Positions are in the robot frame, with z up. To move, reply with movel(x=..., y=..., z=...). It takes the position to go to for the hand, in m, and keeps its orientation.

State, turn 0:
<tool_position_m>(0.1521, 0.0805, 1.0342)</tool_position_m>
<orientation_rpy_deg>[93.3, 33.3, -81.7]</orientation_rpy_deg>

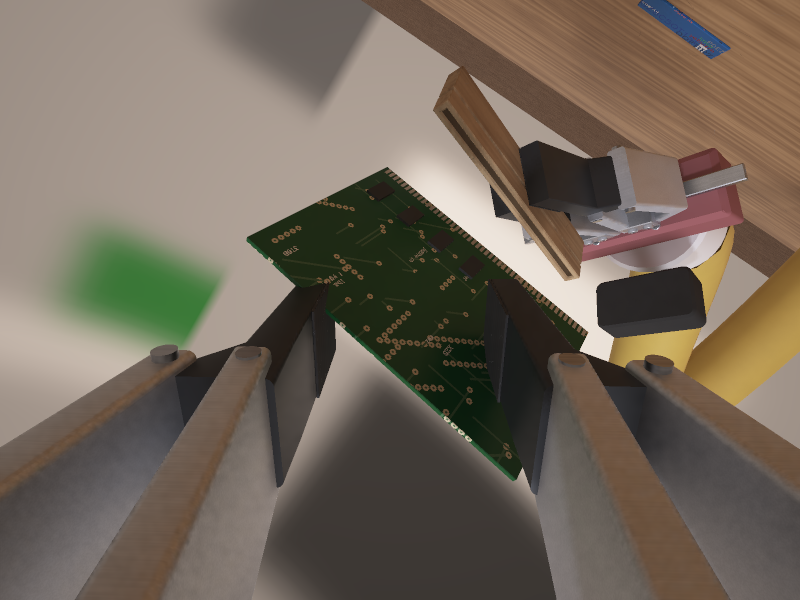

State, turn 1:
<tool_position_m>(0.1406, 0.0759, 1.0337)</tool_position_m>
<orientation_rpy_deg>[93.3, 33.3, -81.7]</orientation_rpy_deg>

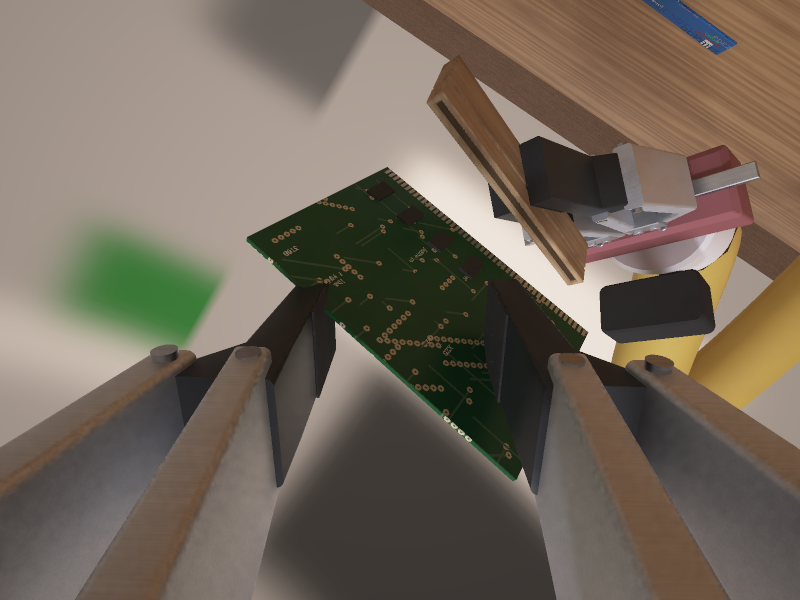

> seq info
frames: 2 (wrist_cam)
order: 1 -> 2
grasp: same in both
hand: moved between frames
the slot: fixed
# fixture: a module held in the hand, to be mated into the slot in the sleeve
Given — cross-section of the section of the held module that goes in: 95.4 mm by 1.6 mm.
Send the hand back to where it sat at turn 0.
movel(x=0.1521, y=0.0805, z=1.0342)
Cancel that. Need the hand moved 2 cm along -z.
movel(x=0.1406, y=0.0759, z=1.0137)
